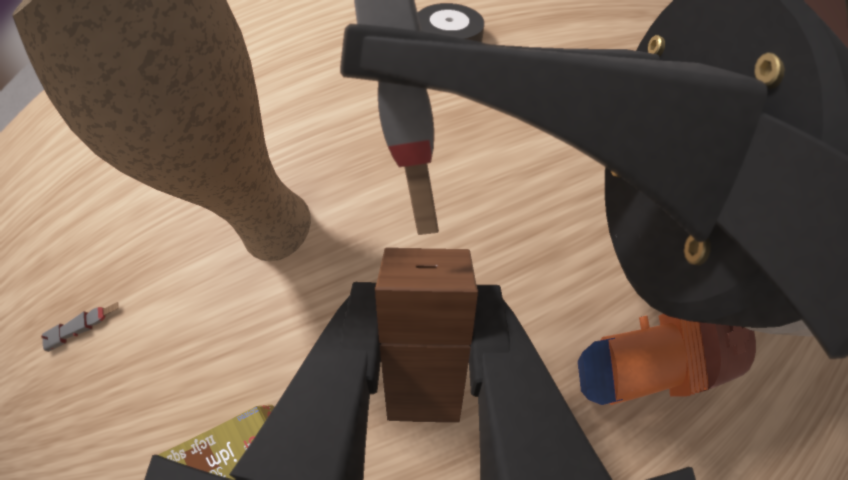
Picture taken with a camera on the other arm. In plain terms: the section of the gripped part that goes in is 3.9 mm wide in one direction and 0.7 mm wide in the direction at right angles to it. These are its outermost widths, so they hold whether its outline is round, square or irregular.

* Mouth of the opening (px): (426, 266)
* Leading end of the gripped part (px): (428, 233)
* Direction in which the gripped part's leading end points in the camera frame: [0.17, 0.88, 0.45]
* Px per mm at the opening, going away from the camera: 2.7
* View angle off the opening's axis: 57.8 degrees
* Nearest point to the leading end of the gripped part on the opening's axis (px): (427, 224)
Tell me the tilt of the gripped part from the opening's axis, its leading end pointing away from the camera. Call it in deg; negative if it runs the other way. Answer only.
-0.5
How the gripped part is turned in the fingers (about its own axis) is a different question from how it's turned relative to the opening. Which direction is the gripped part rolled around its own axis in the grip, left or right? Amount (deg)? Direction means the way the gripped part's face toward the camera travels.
0.7 degrees right
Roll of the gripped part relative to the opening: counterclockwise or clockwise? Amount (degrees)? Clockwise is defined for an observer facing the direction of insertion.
3.5 degrees clockwise
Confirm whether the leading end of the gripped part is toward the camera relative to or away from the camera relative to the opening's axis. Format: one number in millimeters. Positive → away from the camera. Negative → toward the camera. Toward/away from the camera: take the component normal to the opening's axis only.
-3.4
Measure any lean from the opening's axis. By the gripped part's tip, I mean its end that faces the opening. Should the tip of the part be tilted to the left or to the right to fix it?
The tip should be tilted to the left.
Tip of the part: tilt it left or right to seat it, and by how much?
Left by 10.4°
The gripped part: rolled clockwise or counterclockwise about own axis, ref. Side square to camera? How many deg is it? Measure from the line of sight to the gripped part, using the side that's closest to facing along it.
8.5 degrees clockwise
